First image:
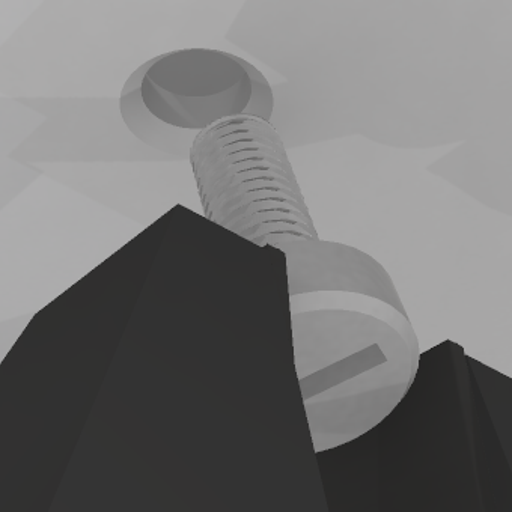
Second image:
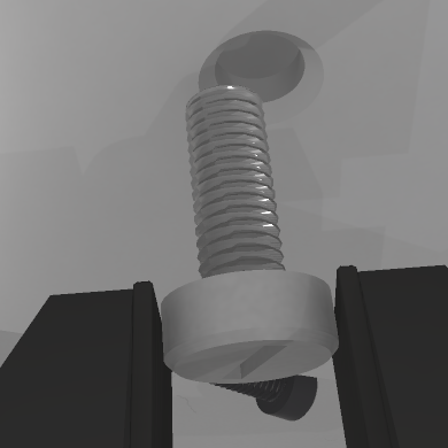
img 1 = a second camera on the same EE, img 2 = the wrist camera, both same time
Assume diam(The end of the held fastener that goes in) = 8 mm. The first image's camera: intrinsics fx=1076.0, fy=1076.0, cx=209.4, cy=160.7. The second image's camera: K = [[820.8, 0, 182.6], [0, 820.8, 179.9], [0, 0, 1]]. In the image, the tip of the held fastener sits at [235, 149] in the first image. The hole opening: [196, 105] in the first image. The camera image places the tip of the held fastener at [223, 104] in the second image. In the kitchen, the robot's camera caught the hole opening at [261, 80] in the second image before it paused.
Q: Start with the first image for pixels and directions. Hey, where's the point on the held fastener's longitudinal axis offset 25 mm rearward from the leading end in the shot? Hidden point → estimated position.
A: [304, 369]
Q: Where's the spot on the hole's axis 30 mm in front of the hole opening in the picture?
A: [200, 431]
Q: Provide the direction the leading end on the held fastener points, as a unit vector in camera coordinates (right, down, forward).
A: [-0.16, -0.58, 0.80]
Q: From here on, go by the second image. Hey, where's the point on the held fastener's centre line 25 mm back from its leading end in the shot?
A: [250, 346]
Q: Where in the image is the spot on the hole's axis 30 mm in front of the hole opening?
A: [292, 333]
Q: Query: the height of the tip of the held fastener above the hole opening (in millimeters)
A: 2.9 mm
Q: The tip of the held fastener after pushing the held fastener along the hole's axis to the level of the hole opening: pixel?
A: [221, 86]
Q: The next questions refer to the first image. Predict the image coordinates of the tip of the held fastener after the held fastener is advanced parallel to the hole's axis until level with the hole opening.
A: [234, 125]
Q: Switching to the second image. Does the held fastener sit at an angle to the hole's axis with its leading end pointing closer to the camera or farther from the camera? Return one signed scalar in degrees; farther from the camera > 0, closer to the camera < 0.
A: -14.5
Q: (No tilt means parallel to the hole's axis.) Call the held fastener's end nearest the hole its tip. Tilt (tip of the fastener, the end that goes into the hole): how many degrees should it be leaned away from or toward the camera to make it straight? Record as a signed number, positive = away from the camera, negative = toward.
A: 14.5°
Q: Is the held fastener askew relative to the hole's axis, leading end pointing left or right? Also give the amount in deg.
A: Left, 1.1°
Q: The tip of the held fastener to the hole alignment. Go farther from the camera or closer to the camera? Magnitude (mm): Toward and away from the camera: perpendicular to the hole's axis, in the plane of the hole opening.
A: Closer, 0.1 mm
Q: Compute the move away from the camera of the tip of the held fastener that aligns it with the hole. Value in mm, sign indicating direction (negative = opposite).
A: -0.1
